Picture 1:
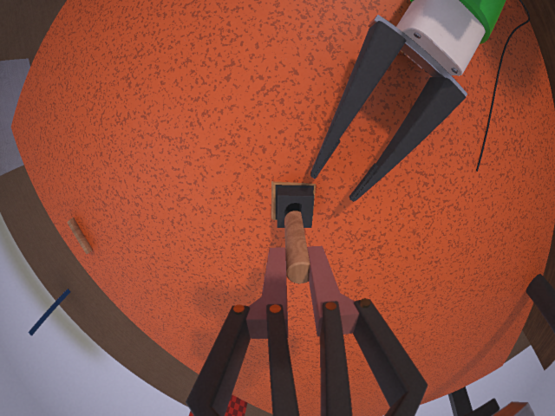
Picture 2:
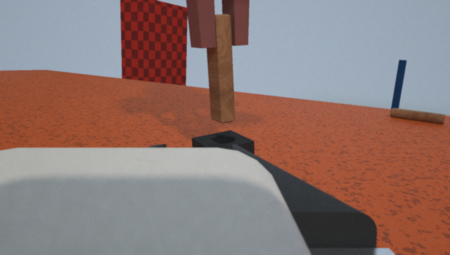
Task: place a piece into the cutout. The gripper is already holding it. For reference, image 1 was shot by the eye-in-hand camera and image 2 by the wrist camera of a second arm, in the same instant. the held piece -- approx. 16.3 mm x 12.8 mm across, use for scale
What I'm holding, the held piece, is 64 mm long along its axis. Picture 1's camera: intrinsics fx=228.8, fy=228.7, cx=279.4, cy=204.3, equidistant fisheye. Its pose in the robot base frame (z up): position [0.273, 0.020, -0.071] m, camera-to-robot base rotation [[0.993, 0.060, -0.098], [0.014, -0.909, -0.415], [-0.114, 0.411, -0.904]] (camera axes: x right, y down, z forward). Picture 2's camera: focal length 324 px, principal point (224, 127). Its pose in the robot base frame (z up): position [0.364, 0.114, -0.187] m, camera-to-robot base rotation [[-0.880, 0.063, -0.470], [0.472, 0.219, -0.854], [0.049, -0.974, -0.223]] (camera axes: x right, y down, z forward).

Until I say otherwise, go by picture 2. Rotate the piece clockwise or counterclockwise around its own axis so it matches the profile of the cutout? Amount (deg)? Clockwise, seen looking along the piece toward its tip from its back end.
3° clockwise
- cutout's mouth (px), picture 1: (295, 212)
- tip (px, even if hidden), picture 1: (294, 219)
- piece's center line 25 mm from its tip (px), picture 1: (296, 236)
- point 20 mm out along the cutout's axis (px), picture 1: (296, 224)
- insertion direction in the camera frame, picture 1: [0.00, -0.42, 0.91]
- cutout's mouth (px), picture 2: (221, 139)
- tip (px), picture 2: (222, 120)
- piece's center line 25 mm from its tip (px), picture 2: (220, 81)
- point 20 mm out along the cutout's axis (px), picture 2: (220, 108)
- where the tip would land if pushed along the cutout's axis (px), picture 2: (223, 138)
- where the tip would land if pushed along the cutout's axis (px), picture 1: (294, 212)
